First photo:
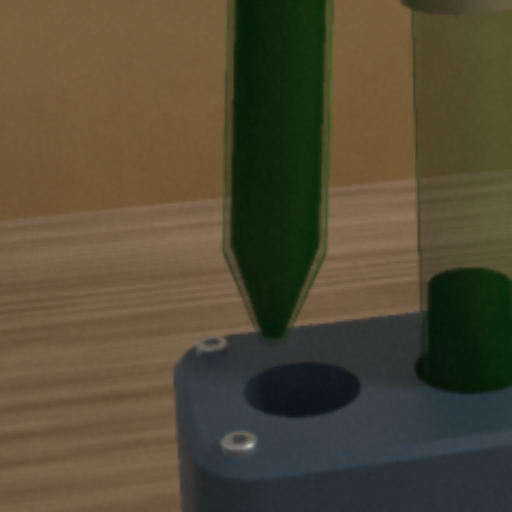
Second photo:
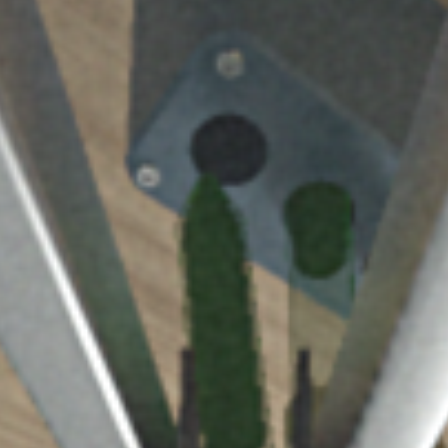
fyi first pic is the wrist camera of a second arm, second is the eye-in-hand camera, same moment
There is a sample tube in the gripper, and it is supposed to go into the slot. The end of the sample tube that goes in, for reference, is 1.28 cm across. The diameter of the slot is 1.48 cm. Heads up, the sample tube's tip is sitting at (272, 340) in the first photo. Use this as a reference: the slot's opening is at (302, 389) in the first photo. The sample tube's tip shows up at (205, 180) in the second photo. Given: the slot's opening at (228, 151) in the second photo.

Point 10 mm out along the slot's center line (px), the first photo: (298, 314)
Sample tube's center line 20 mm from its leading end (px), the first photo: (276, 183)
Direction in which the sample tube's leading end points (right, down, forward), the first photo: [-0.03, 0.99, 0.14]
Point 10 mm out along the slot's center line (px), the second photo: (228, 191)
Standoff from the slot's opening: 8.0 mm
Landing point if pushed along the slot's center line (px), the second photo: (206, 148)
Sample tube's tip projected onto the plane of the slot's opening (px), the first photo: (275, 400)
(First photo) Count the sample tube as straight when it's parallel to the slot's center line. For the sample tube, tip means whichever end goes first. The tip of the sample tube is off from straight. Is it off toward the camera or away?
toward
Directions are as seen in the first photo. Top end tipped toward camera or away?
away
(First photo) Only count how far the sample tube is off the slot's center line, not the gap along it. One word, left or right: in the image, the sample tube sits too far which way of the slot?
left
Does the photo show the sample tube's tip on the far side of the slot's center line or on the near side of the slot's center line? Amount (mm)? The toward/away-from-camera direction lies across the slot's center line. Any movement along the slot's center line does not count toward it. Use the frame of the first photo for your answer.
2.6 mm to the near side
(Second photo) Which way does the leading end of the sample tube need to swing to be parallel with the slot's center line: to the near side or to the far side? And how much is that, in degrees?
0°
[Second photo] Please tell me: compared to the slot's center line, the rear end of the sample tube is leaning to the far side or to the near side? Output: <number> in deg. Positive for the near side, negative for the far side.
0
